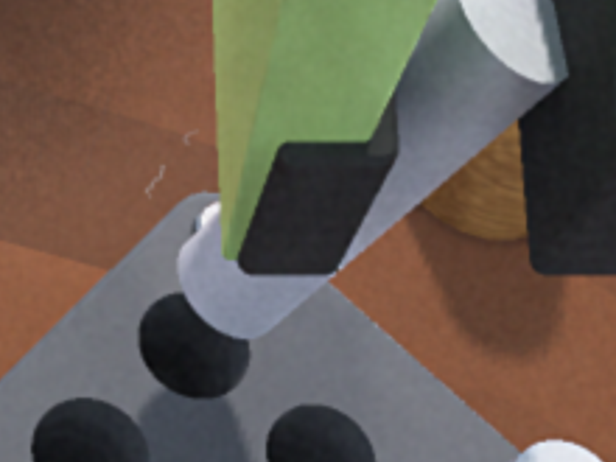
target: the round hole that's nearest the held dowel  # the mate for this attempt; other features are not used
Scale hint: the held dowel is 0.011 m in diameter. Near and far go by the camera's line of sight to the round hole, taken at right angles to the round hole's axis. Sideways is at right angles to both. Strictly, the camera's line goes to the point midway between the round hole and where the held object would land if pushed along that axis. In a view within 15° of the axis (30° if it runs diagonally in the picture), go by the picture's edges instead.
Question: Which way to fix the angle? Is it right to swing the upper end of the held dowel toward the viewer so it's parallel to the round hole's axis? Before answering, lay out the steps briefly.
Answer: Leading end at (228, 285)
30 mm back along its center line: (464, 67)
If it were straight, that would be at (385, 78)
The difference has a component of 68.4 px away from the viewer
At about 10.42 px/mm, that's 68.4 / 10.42 = 6.6 mm
Its upper end leans asin(6.6 / 30) = 13° that way, so its leading end points toward the viewer
=> yes
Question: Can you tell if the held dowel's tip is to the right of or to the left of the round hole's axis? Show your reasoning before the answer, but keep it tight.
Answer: Leading end at (228, 285), round hole at (194, 345)
Gap along the axis ≈ 11.3 mm
Pushed straight in, it lands at (185, 343)
Its miss has a component of 8.5 px to the left
Scale that way ≈ 10.22 px/mm
Offset = 8.5 / 10.22 = 0.8 mm
=> left
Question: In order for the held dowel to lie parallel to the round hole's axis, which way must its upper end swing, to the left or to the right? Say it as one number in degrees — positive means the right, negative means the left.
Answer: -8
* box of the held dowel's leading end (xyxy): [177, 234, 277, 338]
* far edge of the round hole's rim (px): (224, 305)
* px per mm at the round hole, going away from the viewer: 8.7
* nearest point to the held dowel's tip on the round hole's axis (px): (238, 287)
